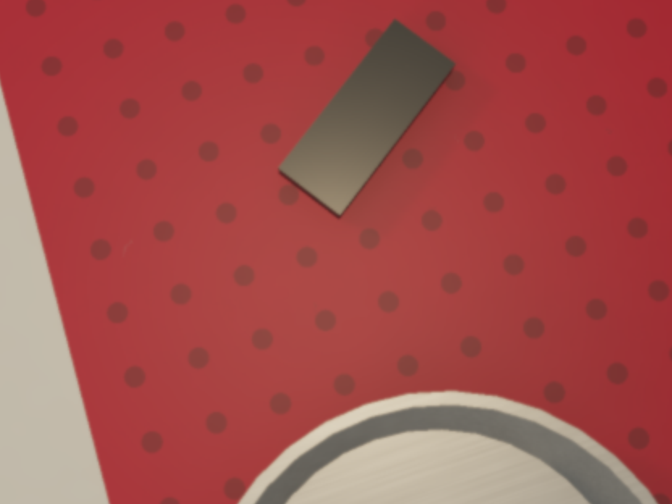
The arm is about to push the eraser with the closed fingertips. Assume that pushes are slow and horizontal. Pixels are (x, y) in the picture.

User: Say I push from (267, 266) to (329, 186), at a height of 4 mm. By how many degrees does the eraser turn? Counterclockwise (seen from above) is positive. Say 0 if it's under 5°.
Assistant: 0
